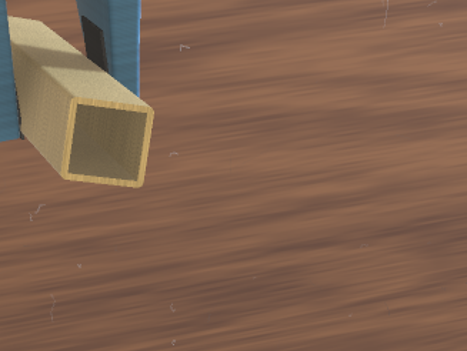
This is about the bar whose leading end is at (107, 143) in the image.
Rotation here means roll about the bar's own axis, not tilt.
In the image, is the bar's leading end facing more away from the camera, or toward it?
Toward
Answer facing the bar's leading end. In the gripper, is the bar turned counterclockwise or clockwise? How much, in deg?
17° clockwise
